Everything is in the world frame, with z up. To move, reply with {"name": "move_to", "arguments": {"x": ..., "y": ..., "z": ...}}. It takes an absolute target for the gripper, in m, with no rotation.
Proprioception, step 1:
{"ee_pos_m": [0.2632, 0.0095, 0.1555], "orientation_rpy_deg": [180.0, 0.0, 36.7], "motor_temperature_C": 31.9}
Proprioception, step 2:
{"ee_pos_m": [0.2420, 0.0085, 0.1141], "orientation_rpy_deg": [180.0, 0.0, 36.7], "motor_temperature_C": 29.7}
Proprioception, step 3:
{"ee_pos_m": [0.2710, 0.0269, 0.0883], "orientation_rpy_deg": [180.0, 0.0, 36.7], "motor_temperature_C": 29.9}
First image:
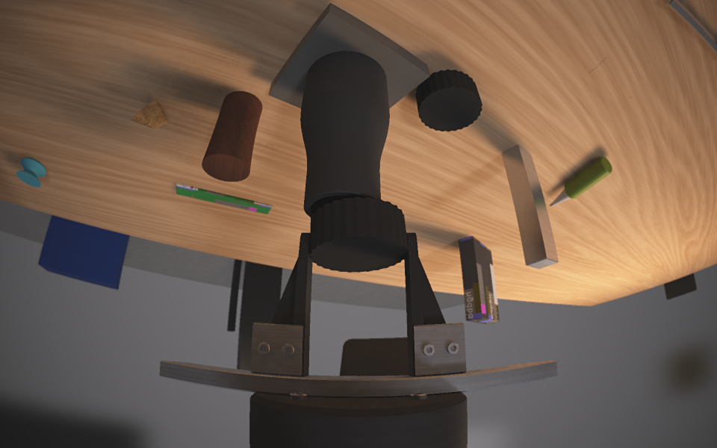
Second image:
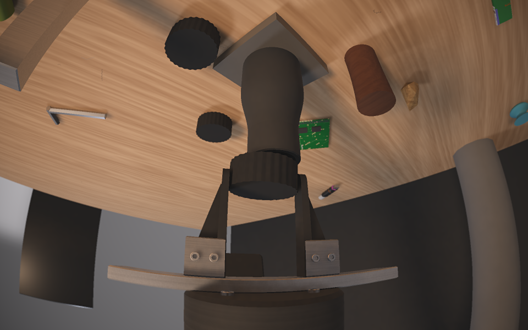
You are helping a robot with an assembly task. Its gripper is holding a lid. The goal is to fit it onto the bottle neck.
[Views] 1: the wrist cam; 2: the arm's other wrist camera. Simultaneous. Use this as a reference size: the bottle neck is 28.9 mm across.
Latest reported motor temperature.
29.9 C
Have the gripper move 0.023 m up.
{"name": "move_to", "arguments": {"x": 0.2710, "y": 0.0269, "z": 0.1113}}
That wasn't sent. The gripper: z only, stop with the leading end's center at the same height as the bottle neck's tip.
{"name": "move_to", "arguments": {"x": 0.2710, "y": 0.0269, "z": 0.0847}}
